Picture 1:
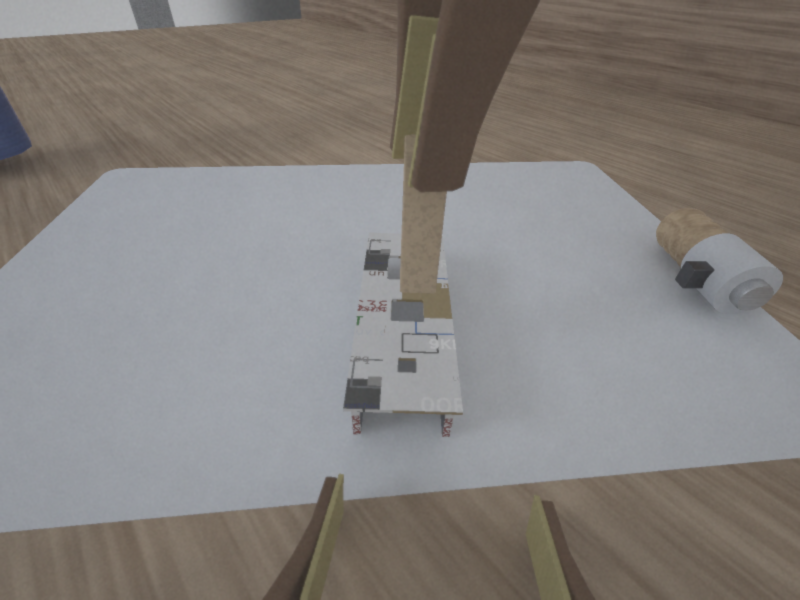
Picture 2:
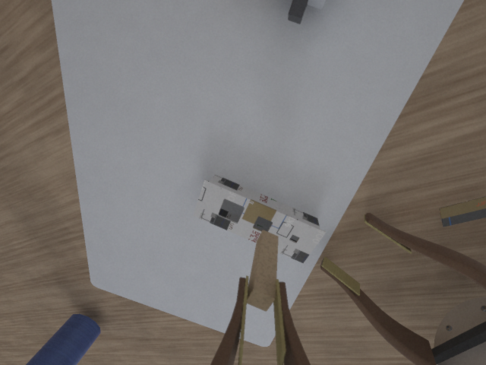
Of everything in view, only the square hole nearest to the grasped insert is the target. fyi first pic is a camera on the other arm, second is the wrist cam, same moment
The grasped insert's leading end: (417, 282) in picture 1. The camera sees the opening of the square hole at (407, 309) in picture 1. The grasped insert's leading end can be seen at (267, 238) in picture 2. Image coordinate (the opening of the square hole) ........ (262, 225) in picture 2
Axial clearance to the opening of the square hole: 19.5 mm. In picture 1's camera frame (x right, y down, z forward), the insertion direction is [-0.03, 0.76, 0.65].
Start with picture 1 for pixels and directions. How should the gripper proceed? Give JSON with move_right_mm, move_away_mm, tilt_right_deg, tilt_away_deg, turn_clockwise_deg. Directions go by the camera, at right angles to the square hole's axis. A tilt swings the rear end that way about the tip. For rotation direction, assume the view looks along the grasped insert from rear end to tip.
{"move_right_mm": -3.4, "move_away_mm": 4.9, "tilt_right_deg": 0, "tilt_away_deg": 0, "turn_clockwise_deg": 0}
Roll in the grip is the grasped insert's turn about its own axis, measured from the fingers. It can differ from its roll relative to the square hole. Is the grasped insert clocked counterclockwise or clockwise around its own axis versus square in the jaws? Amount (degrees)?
18° clockwise
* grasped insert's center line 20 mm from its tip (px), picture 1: (420, 239)
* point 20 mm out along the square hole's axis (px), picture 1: (409, 273)
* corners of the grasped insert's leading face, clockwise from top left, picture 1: (400, 271), (433, 272), (435, 294), (399, 293)
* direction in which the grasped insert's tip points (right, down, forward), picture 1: [-0.03, 0.76, 0.66]
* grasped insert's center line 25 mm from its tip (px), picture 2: (264, 261)
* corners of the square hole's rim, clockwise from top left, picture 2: (258, 216), (273, 222), (266, 233), (252, 227)
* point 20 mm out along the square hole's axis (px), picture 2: (260, 239)
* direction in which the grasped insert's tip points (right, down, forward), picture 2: [0.18, -0.41, 0.90]
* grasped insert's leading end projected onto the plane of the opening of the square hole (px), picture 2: (269, 224)
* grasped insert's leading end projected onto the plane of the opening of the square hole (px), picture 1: (414, 317)
